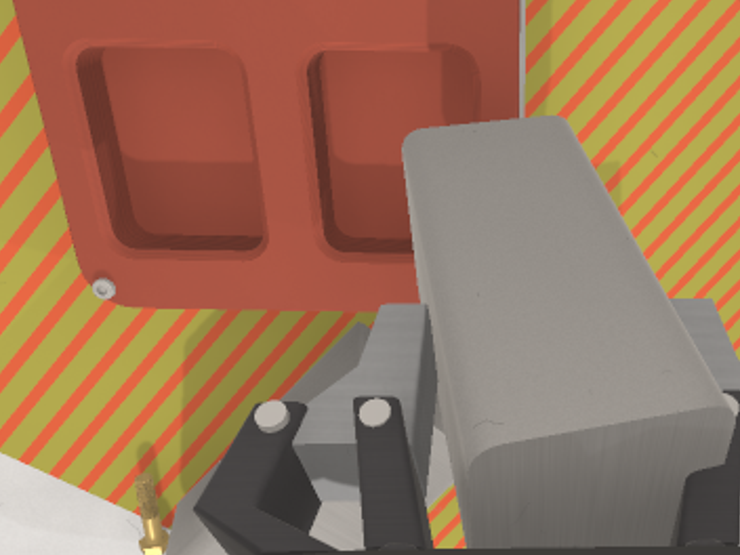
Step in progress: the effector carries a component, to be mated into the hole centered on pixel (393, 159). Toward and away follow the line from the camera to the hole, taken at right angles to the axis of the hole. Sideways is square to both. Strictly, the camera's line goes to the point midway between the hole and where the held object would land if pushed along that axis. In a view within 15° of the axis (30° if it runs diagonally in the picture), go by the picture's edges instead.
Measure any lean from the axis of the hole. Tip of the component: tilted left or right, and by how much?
Left by 19°
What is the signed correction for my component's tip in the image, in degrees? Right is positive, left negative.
19°
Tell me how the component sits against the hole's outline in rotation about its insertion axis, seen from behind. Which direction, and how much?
Counterclockwise, 2 degrees
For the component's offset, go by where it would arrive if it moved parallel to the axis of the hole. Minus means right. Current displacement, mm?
-24 mm
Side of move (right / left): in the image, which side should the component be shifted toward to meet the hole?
Left
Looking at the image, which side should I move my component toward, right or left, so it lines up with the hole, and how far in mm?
Left, 24 mm
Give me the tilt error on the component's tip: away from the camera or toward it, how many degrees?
Toward the camera, 9°
